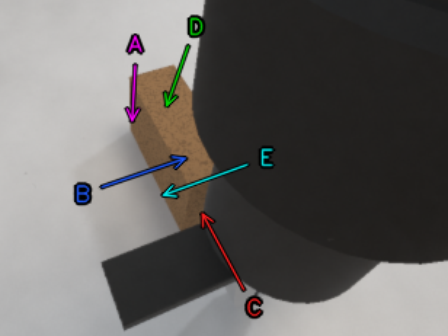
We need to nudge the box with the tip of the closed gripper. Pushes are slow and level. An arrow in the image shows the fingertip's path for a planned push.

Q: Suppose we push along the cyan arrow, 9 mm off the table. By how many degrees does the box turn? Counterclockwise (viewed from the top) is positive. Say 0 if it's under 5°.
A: -55
